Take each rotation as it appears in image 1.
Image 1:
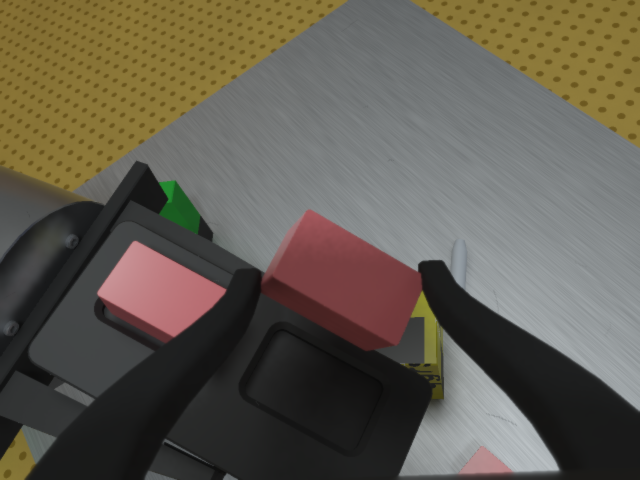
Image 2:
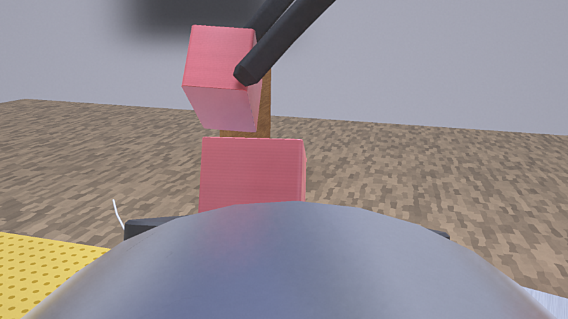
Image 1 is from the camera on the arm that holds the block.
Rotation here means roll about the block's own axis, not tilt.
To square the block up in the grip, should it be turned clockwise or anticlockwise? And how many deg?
29 deg anticlockwise
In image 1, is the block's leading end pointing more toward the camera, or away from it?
Away
